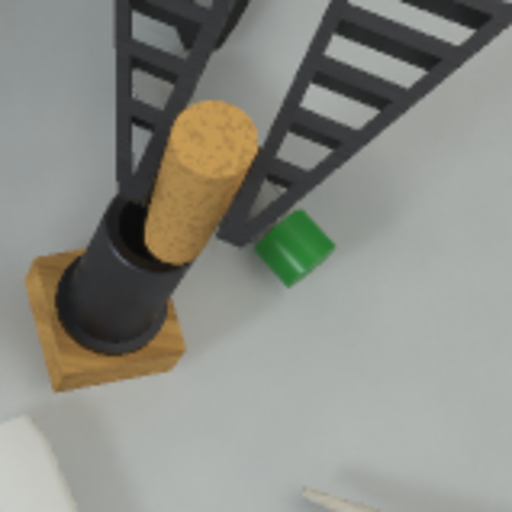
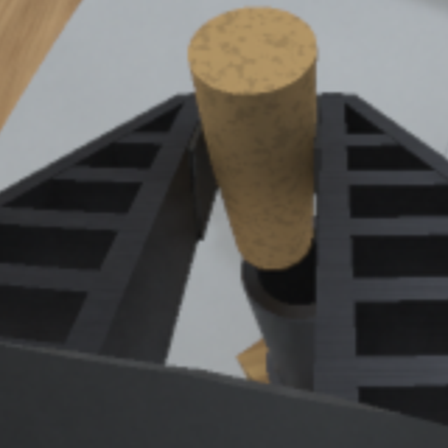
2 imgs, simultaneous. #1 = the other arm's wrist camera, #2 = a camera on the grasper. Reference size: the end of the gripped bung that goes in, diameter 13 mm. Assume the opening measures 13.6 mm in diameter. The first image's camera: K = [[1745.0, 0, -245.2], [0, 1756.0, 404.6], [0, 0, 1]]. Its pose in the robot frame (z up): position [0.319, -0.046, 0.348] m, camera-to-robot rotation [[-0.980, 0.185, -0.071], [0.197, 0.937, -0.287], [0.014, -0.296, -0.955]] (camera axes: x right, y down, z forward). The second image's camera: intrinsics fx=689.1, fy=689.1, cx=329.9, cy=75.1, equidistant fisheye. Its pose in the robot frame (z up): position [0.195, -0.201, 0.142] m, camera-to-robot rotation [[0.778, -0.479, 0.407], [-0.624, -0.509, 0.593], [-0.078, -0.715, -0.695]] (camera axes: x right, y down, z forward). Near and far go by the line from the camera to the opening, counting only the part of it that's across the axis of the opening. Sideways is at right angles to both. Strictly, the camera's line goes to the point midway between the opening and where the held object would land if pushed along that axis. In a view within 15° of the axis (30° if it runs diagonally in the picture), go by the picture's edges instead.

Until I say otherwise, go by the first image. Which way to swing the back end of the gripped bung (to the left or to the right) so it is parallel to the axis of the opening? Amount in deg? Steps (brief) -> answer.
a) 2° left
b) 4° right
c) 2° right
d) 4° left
Bottom at (175, 235)
30 mm back along its center line: (207, 157)
If it were straight, that would be at (220, 163)
The difference has a component of 14.4 px to the left
At about 6.2 px/mm, that's 14.4 / 6.2 = 2.3 mm
Its back end leans asin(2.3 / 30) = 4° that way, so its bottom points to the right
So: b

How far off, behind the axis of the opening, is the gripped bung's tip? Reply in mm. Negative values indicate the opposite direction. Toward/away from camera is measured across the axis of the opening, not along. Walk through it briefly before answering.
The first image: bottom at (175, 235), opening at (155, 226)
The second image: bottom at (273, 236), opening at (302, 265)
Let g be the gap along the axis, d the offset away from the first image's camera, and s the offset to the right in the first image
s ≈ 3.9 mm
In the first image it looks 0.4 mm out along the axis: 0.45 g + 0.89 d - 0.01 s = 0.4
In the second image it looks 5.0 mm out along the axis: 0.51 g - 0.82 d + 0.25 s = 5.0
Solving: g = 4.8 mm, d = -1.9 mm
So: -1.9
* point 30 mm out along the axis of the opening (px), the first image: (197, 155)
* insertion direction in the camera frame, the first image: [-0.01, 0.30, 0.96]
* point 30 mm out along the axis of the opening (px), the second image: (273, 132)
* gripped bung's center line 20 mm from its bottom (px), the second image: (262, 148)
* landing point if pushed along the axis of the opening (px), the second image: (277, 252)
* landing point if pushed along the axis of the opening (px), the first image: (169, 245)

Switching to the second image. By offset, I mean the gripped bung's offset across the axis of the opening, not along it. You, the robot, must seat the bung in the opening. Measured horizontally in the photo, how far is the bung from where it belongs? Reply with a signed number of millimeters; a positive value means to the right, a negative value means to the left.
-3.1 mm

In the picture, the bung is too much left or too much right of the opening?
Too much left
